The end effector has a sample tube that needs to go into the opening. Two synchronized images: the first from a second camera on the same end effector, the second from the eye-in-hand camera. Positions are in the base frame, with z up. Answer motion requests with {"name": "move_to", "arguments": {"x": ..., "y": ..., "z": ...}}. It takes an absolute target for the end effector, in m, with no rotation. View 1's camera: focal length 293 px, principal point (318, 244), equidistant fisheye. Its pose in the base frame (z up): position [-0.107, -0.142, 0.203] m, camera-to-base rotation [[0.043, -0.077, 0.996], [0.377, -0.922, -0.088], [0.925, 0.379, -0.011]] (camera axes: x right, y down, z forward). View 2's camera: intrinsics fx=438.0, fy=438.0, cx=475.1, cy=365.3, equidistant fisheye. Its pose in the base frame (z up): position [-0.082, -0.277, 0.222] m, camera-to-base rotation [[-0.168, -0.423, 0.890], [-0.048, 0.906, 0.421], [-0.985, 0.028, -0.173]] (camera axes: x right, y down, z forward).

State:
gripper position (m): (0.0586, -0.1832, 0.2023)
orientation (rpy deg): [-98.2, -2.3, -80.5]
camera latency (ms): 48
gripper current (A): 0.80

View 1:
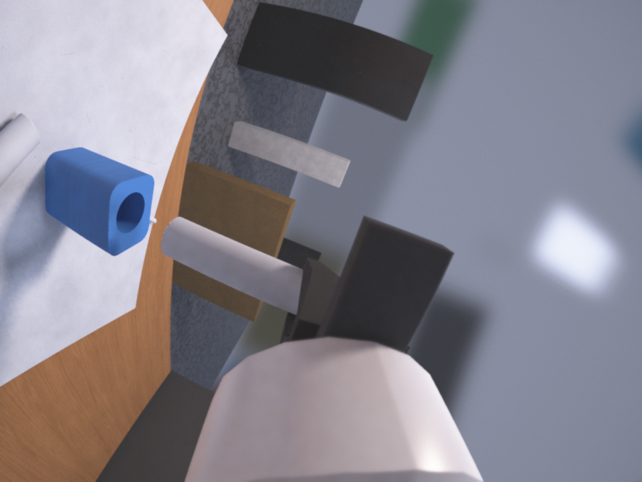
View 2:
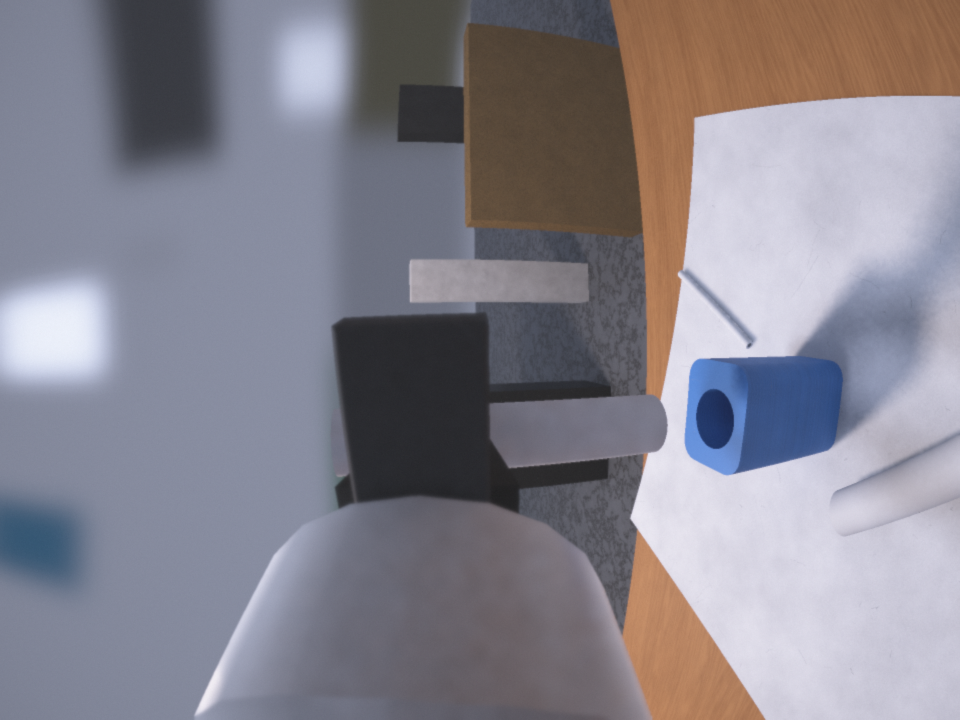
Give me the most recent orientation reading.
[-98.2, -2.3, -80.5]
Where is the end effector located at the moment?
(0.0586, -0.1832, 0.2023)
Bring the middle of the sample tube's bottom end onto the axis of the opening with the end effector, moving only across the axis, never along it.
{"name": "move_to", "arguments": {"x": 0.0586, "y": -0.1818, "z": 0.2023}}
